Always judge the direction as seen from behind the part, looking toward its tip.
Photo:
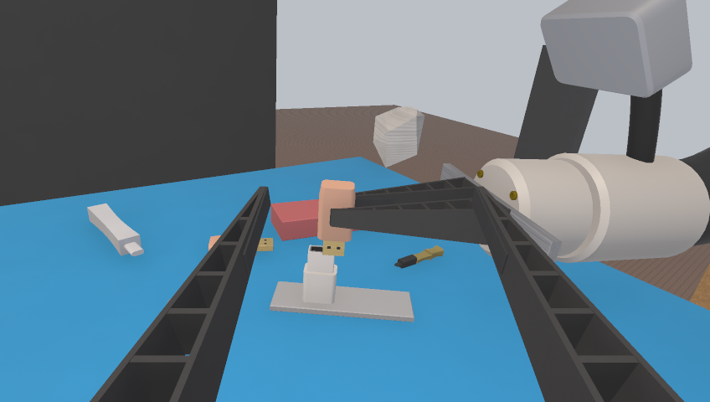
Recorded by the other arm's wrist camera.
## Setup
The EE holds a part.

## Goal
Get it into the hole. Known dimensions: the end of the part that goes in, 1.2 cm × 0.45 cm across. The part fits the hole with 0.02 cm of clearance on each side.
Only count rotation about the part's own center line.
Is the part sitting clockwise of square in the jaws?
Yes
